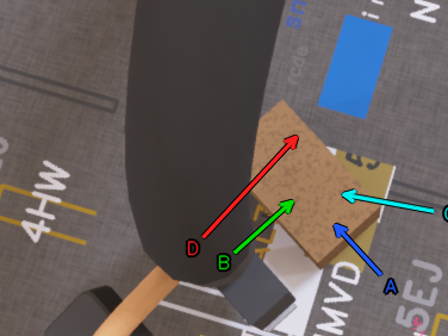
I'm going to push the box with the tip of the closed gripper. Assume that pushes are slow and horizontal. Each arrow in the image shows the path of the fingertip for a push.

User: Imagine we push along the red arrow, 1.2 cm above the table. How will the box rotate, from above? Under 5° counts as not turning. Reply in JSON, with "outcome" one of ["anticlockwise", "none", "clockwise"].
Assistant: {"outcome": "clockwise"}
